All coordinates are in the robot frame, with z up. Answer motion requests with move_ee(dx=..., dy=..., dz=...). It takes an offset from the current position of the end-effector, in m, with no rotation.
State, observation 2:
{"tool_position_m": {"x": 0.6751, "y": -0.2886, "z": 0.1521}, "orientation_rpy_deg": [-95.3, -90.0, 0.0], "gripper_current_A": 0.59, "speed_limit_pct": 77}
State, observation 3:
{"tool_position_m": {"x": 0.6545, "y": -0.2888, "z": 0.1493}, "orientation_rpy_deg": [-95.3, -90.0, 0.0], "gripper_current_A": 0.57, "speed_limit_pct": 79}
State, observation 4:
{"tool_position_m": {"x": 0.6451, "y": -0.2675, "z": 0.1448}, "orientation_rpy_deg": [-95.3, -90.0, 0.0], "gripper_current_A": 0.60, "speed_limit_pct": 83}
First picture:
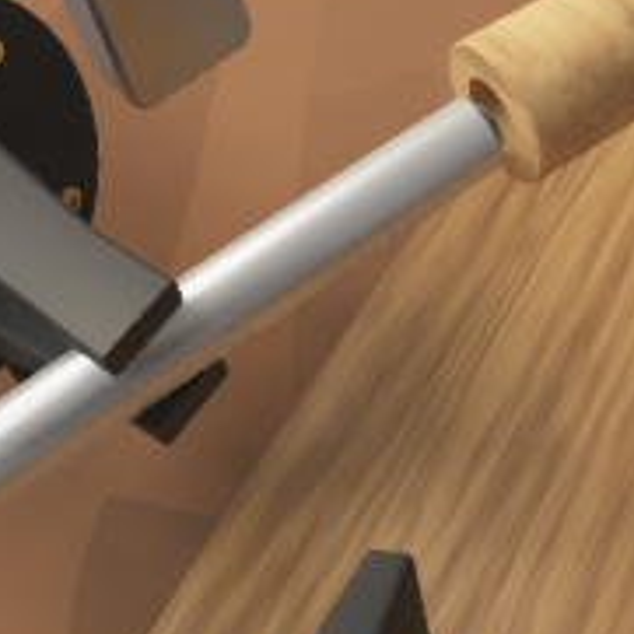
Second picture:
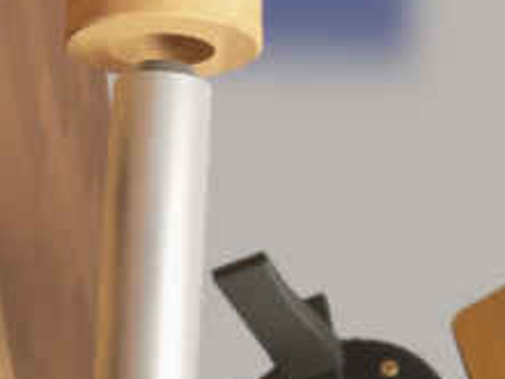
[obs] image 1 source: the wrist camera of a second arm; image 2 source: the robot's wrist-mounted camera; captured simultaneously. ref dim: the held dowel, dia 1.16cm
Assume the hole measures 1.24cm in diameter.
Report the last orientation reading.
[-95.3, -90.0, 0.0]
